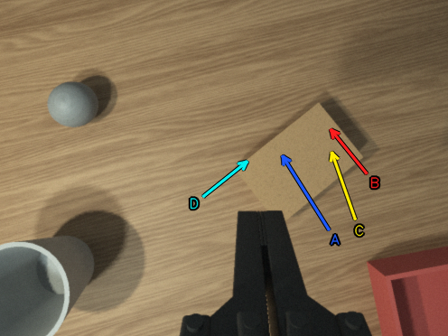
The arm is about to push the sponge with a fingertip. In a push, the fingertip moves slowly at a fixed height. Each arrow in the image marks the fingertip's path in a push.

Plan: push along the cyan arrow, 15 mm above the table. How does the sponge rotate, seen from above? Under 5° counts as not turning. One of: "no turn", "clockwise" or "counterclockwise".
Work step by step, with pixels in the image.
The push goes from (203, 196) to (246, 161).
In the image, it goes mostly right.
The center of mass is at (296, 162).
The push's line passes above the center of mass.
Pushing right, above the center of mass, turns it clockwise.
Answer: clockwise
